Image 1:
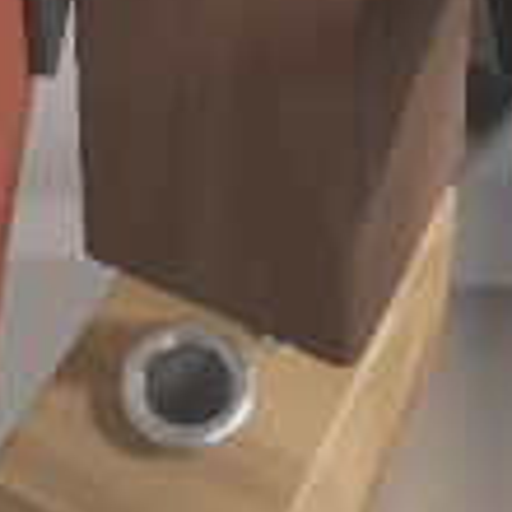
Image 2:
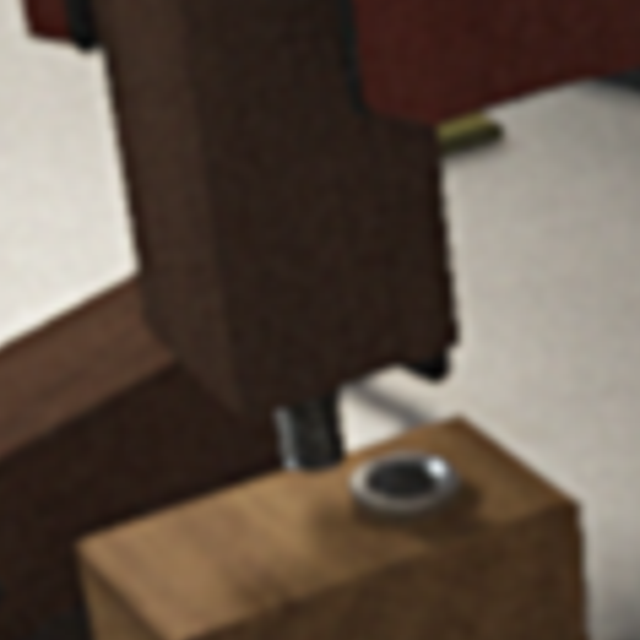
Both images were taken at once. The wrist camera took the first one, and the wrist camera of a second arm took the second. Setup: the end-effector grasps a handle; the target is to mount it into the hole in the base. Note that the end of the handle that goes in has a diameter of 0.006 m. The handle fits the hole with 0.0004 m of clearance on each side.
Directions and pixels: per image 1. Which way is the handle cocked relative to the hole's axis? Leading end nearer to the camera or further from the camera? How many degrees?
2° nearer
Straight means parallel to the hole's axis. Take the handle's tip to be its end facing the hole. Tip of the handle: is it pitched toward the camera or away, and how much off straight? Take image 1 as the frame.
Toward, 2°
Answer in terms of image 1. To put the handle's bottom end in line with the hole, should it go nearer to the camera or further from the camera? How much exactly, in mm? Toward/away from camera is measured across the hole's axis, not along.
3.5 mm nearer
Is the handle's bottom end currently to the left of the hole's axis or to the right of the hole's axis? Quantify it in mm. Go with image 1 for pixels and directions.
7.0 mm right
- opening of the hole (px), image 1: (187, 379)
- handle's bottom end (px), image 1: (279, 320)
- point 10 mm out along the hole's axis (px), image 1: (187, 291)
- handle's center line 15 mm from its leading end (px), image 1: (279, 179)
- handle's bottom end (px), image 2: (317, 459)
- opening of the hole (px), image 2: (403, 477)
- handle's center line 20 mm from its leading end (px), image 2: (291, 263)
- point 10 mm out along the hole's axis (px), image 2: (393, 381)
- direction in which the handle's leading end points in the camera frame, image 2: [0.04, 0.78, 0.62]
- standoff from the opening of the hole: 2.1 mm
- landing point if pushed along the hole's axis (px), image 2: (319, 478)
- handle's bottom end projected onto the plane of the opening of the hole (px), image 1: (278, 337)
